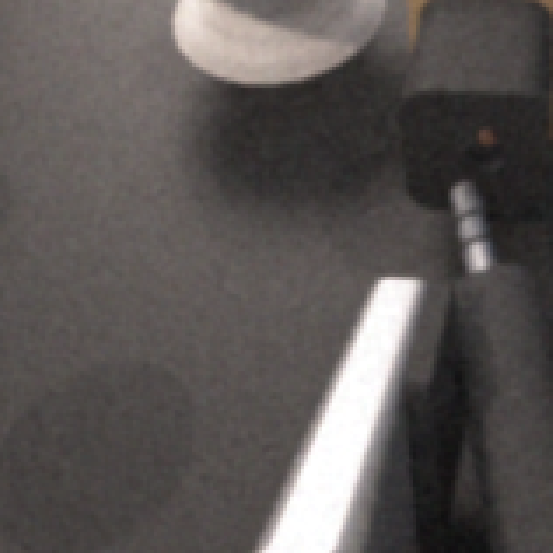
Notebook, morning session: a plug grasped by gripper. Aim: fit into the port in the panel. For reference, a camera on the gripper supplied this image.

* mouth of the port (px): (487, 160)
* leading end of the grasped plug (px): (464, 189)
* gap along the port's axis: 0.0042 m
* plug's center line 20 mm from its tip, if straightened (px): (445, 350)

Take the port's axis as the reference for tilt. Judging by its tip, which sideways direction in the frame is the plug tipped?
Left

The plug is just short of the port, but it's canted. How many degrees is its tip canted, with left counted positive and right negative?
+17°

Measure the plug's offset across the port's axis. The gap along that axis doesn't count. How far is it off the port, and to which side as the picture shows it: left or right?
2.3 mm to the left

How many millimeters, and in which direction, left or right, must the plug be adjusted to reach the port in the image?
2.3 mm, right
